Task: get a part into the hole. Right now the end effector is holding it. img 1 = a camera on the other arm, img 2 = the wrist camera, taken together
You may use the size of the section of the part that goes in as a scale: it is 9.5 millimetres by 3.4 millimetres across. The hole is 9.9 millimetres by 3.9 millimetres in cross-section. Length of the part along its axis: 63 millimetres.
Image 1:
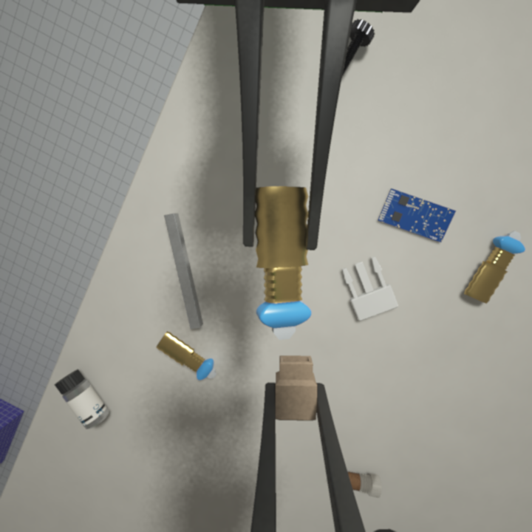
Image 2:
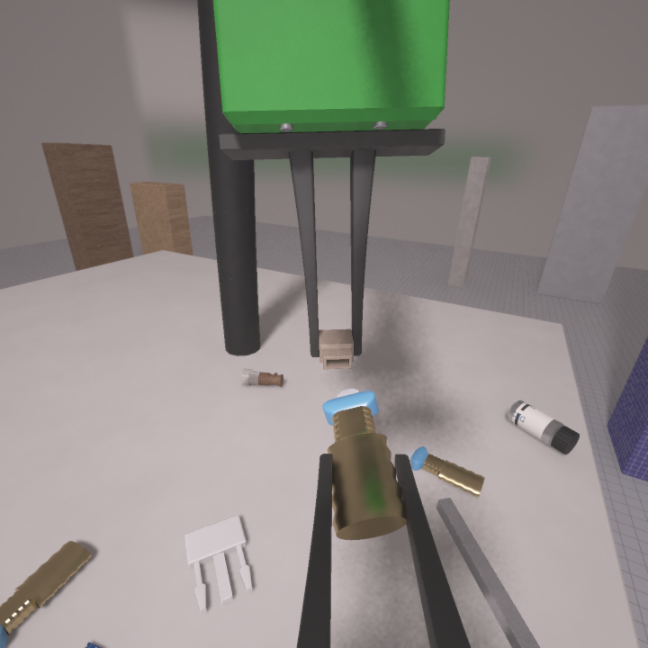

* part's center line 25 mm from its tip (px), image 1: (282, 281)
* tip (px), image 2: (347, 390)
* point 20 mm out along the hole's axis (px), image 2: (340, 391)

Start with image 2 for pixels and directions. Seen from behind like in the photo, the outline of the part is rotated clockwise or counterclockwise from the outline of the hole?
counterclockwise

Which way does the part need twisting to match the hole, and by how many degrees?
Clockwise, 14°
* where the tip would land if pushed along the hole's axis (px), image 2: (347, 387)
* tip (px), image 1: (283, 338)
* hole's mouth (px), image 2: (337, 363)
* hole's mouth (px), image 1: (295, 358)

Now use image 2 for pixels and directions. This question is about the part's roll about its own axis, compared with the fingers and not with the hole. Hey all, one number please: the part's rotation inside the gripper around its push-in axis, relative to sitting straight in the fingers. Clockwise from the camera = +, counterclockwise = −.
-14°

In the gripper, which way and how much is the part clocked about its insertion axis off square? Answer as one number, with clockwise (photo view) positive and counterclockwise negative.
-14°
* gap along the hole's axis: 2.7 mm
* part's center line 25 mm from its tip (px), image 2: (354, 431)

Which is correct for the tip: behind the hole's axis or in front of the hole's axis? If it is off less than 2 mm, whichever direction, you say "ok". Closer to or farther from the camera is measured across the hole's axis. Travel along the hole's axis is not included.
behind
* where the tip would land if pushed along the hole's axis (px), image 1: (283, 344)
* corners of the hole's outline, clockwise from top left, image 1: (282, 356), (308, 356), (309, 361), (283, 361)
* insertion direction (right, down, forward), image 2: [-0.02, -0.44, 0.90]

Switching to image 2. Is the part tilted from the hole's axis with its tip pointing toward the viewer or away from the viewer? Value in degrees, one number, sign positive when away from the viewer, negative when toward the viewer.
-1

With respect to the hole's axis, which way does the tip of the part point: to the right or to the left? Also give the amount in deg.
1 deg left
